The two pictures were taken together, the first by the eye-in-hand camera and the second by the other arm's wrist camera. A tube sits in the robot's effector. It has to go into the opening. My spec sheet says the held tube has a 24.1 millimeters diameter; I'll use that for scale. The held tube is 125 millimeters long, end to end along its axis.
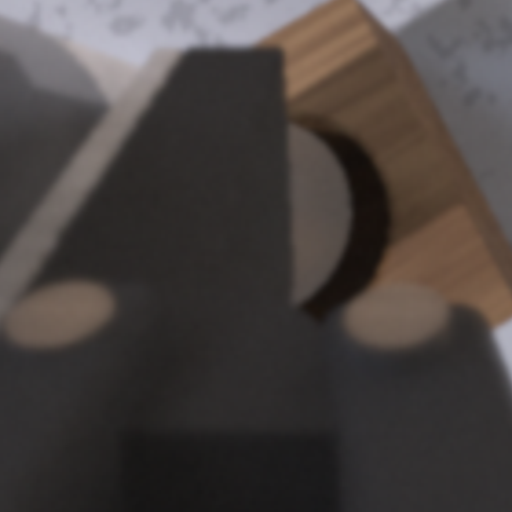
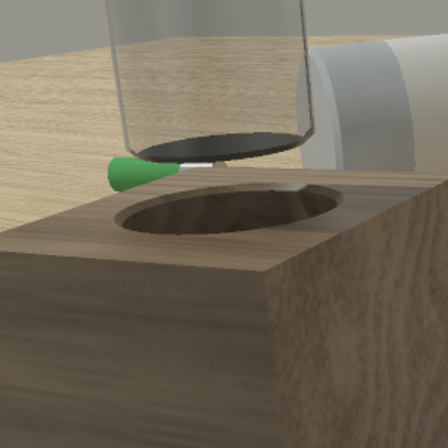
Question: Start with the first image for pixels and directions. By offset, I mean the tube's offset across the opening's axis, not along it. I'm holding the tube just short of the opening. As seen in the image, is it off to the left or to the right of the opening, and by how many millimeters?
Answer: To the left, 2 mm
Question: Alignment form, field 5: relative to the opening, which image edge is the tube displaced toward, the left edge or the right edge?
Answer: Left edge
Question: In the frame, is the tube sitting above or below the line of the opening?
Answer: Above
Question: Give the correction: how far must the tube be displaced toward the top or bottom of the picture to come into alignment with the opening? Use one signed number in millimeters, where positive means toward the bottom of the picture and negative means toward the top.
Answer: +1 mm
